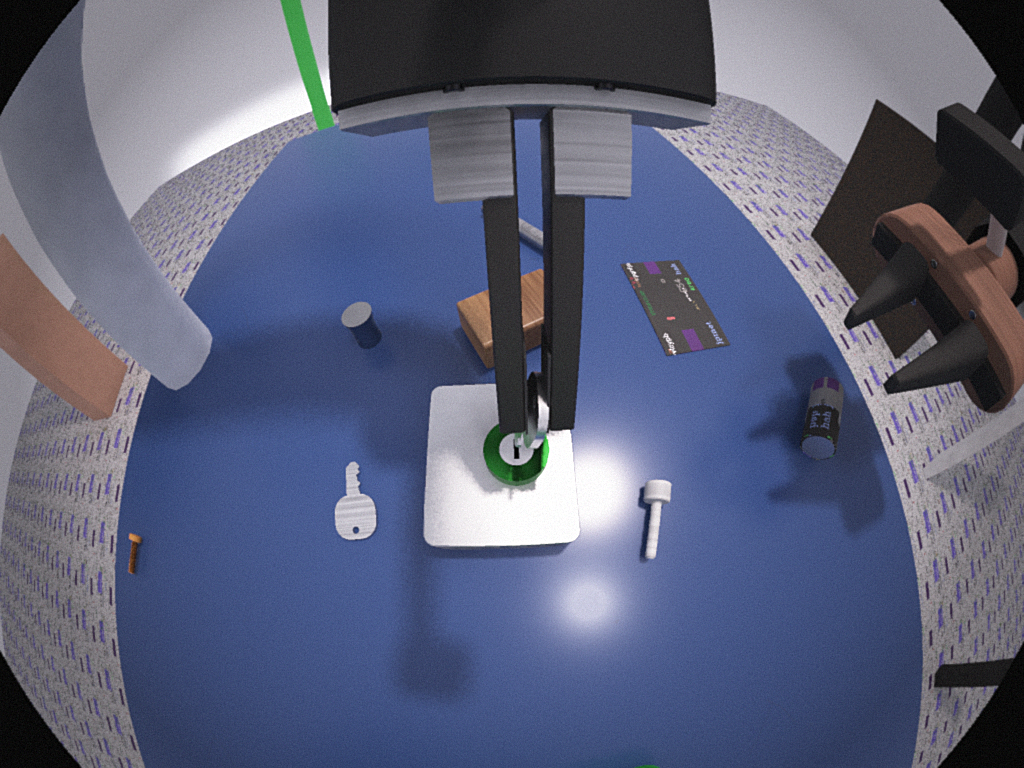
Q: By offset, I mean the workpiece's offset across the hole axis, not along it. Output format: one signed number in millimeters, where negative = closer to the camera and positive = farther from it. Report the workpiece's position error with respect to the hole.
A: 1
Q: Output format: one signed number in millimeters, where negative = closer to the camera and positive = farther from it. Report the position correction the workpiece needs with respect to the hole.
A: -1
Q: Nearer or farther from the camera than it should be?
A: farther
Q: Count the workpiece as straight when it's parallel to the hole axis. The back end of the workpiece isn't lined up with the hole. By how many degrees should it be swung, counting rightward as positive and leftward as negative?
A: -12°
